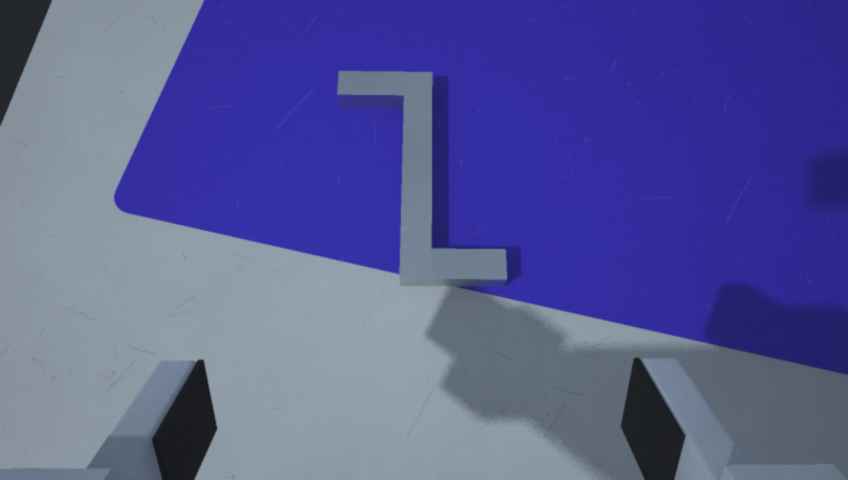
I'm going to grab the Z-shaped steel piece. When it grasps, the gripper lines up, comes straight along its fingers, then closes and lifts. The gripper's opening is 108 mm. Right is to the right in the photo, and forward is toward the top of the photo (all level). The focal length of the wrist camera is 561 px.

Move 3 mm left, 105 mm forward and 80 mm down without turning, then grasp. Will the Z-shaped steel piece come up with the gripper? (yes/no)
no
